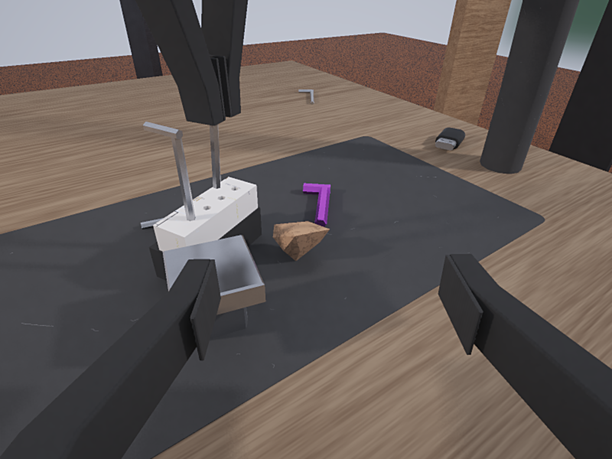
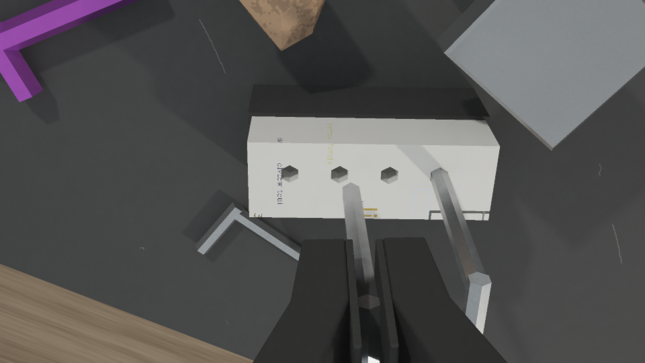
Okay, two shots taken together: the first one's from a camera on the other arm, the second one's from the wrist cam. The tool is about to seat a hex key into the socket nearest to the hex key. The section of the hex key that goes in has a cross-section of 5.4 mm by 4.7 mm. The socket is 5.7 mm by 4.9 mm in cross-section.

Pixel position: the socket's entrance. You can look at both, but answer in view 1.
(221, 197)
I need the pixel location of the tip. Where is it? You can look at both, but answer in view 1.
(217, 187)
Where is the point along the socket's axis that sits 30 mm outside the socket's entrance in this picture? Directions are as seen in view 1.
(216, 155)
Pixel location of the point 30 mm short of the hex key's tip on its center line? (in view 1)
(214, 144)
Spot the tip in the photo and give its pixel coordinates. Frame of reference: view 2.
(350, 190)
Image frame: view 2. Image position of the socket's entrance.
(339, 174)
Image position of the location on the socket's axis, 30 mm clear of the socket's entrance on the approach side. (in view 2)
(344, 230)
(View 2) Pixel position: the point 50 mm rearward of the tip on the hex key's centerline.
(363, 286)
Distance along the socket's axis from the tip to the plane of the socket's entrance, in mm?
9.4 mm
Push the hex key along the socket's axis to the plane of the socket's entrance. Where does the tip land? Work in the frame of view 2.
(349, 174)
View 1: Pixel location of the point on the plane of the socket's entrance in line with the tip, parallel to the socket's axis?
(218, 199)
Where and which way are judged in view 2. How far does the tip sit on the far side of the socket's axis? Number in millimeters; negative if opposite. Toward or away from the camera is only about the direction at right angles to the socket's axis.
0.3
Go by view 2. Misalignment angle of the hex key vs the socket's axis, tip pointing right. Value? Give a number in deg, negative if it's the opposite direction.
-1
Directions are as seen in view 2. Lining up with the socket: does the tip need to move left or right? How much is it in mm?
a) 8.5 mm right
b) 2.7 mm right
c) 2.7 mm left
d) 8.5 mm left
c
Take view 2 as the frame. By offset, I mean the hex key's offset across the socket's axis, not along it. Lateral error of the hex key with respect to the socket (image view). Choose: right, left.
Right
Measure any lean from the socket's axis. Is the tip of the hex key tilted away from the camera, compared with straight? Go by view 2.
Yes
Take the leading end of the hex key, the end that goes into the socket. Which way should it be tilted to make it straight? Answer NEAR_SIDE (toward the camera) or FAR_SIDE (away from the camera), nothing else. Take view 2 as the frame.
NEAR_SIDE
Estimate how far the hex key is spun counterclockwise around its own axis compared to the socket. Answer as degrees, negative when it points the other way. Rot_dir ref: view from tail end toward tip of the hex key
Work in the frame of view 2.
2
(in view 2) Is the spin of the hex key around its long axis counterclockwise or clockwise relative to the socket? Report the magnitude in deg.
Counterclockwise, 2 degrees
